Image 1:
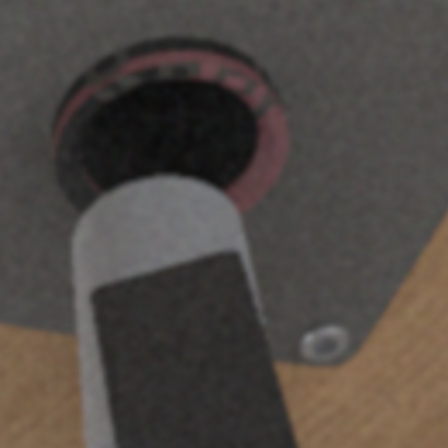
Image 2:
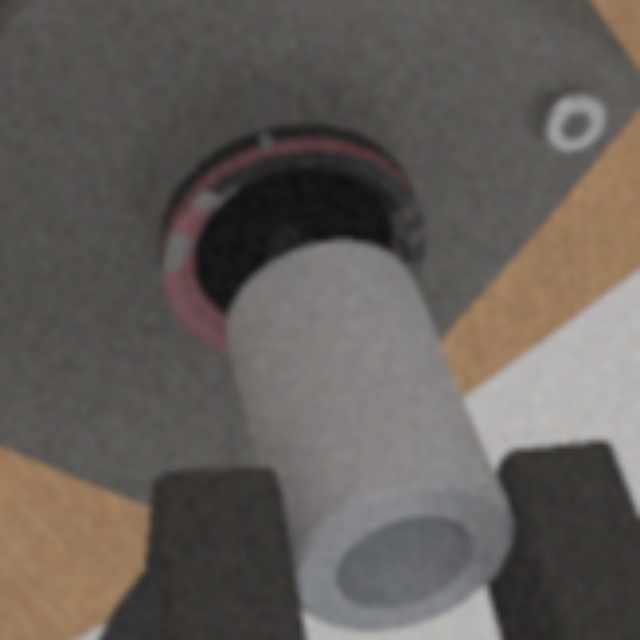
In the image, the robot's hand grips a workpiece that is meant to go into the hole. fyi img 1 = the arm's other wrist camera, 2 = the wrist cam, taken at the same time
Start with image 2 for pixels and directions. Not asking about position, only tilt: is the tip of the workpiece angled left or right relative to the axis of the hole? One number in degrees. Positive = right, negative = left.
-2.5
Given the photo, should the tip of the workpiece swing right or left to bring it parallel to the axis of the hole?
Right
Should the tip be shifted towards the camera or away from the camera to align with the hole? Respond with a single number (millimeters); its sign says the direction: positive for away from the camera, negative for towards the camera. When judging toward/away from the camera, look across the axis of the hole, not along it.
2.1
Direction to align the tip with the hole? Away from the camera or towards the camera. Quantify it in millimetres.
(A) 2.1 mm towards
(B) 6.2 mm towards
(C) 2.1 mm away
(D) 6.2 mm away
C
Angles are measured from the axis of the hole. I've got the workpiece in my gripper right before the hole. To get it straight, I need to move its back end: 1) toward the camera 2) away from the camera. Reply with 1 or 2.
1
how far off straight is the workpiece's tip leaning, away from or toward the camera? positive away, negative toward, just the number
-1.6°
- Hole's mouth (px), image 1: (172, 155)
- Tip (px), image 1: (157, 242)
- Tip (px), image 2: (322, 319)
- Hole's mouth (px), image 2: (296, 260)
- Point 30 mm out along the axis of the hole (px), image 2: (375, 568)
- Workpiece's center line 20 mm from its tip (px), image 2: (396, 537)
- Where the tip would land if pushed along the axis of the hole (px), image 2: (300, 236)
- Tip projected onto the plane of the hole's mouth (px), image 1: (146, 161)
